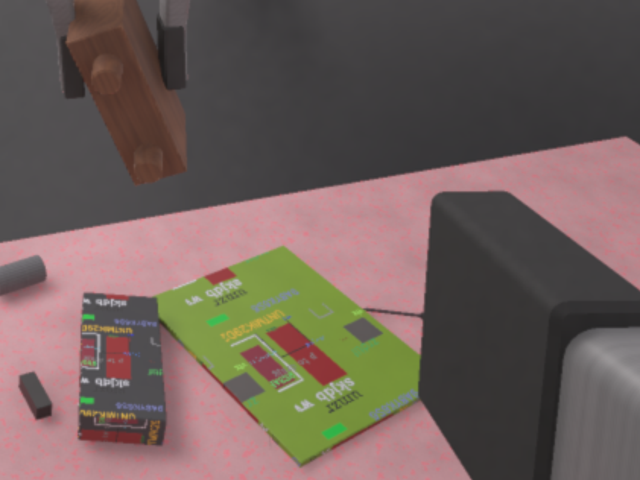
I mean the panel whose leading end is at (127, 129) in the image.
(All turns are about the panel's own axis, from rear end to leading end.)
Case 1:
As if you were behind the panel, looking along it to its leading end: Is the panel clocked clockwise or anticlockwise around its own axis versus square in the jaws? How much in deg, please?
Clockwise, 19°
